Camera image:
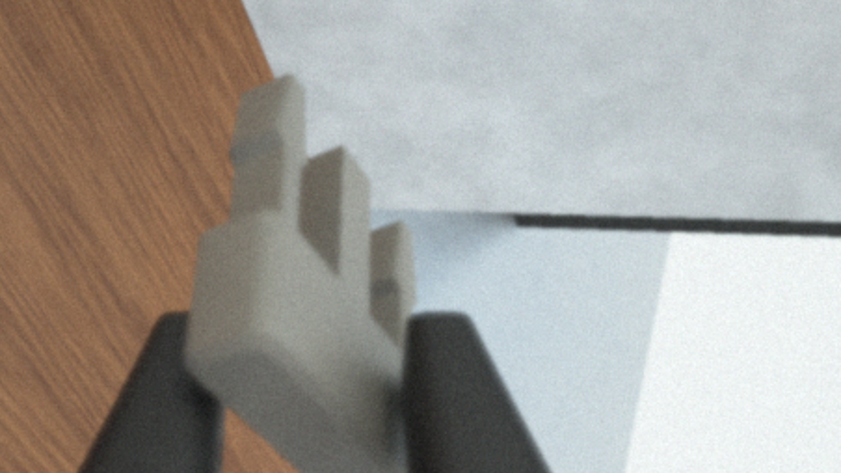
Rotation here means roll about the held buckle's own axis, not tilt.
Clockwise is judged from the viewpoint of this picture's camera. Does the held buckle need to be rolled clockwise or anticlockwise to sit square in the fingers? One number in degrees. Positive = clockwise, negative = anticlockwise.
30

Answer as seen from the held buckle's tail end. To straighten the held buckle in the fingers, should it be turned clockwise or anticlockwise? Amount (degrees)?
30° clockwise

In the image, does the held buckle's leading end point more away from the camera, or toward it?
away
